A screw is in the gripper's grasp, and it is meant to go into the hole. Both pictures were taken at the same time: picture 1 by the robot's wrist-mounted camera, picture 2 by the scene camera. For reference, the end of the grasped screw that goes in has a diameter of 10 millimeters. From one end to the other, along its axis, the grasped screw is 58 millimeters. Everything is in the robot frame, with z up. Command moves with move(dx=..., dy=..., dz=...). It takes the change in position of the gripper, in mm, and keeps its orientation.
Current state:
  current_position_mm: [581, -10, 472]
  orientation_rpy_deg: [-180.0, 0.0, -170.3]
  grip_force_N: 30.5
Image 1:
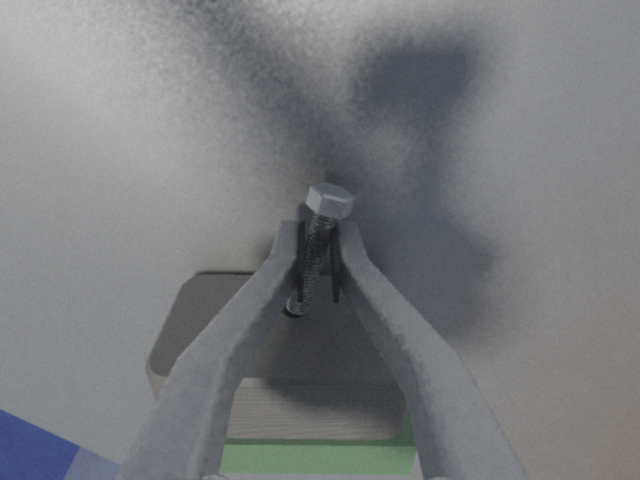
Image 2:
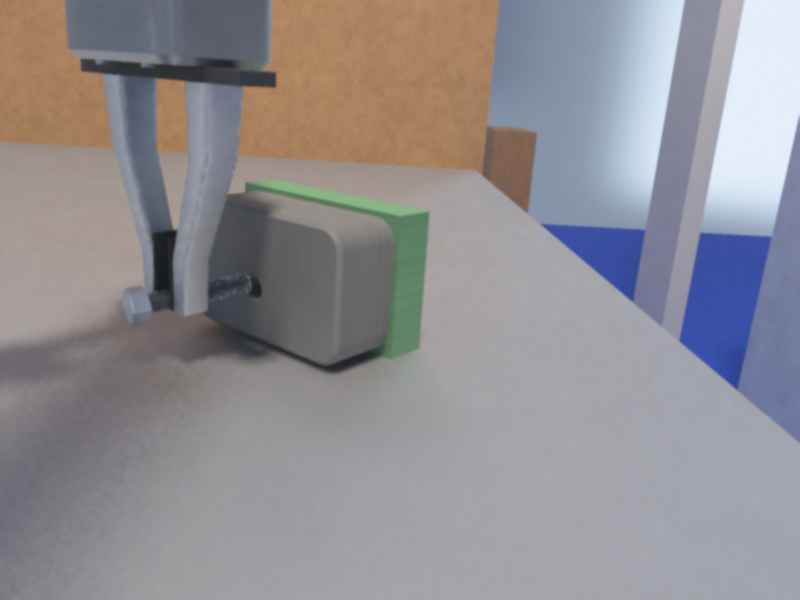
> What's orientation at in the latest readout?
[-180.0, 0.0, -170.3]
